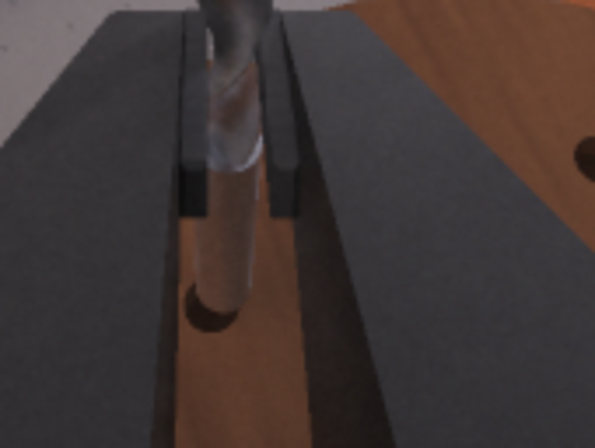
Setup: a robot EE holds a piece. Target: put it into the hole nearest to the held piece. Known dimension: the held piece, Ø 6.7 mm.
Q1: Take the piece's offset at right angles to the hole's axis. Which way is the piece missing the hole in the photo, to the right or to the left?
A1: It's missing it to the right.

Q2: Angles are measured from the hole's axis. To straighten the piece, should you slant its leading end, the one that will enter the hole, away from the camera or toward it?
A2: away

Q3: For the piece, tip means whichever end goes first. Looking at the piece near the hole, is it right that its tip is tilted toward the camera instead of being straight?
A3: Yes

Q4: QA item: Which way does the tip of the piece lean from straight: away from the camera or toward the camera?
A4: The tip leans 3° toward the camera.

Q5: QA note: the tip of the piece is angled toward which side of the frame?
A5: Left

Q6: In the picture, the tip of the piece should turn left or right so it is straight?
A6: right

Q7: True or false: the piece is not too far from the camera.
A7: True

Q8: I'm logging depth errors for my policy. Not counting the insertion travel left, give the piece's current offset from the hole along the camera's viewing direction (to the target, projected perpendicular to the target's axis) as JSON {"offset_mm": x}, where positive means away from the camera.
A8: {"offset_mm": -1.8}

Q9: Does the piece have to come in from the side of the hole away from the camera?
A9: No
